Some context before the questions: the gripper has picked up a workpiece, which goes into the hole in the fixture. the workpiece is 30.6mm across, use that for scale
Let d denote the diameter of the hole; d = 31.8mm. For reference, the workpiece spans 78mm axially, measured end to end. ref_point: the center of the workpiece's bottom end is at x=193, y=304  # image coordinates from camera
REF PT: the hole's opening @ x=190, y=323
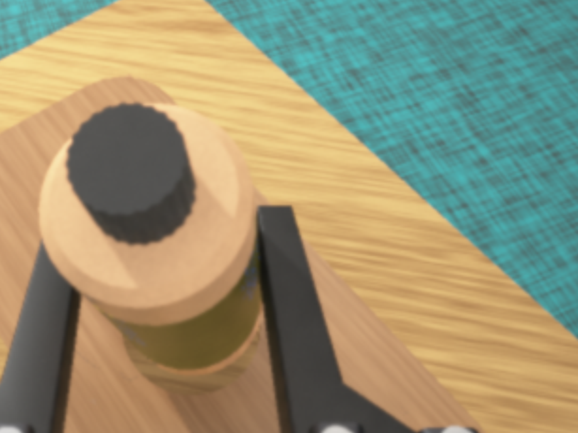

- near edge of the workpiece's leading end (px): x=192, y=366
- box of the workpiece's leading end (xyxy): [134, 247, 252, 366]
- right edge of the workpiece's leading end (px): x=252, y=305
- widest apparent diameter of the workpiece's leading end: 120 px
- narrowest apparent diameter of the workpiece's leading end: 117 px
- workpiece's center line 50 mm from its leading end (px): x=159, y=231
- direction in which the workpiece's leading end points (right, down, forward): [0.14, 0.47, 0.87]
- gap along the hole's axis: 6.3 mm
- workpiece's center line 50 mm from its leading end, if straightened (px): x=196, y=189
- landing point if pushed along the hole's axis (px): x=192, y=314
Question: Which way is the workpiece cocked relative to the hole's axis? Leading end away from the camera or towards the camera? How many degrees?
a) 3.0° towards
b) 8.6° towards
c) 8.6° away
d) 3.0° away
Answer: c
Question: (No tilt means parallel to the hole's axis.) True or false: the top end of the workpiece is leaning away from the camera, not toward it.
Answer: False
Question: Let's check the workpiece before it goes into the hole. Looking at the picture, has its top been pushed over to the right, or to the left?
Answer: Left
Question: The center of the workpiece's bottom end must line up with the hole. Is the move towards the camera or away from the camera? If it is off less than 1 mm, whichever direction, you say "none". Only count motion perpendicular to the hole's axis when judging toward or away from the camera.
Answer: towards
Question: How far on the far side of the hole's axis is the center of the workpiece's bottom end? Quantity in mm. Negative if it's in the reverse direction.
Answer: 2.0
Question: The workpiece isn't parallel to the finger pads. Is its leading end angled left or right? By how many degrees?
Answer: right, 7.7°
